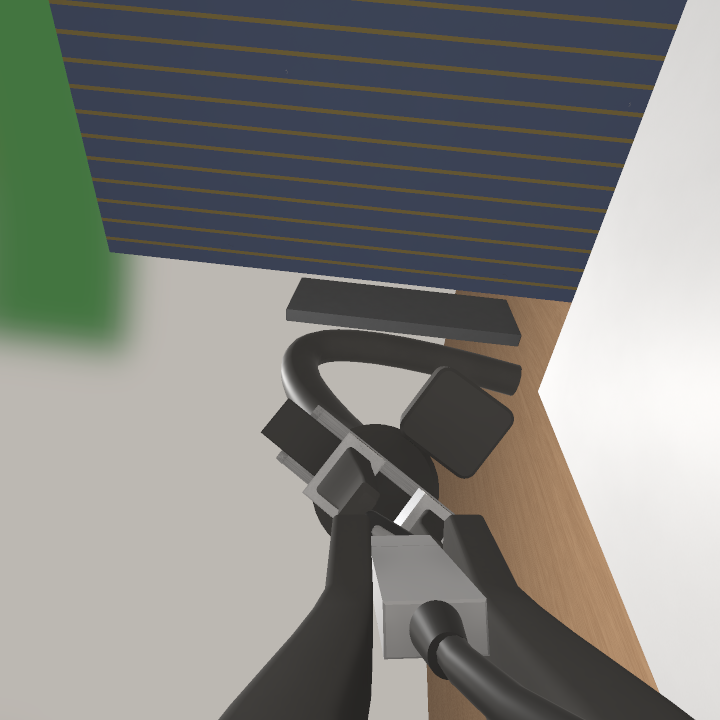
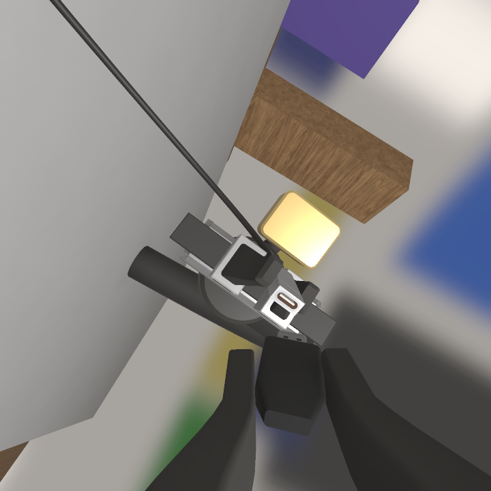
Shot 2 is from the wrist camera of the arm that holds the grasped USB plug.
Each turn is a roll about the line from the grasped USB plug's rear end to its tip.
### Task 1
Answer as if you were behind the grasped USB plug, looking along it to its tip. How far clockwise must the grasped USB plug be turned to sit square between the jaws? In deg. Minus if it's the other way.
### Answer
-8.3

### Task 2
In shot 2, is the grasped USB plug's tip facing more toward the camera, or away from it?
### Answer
Away
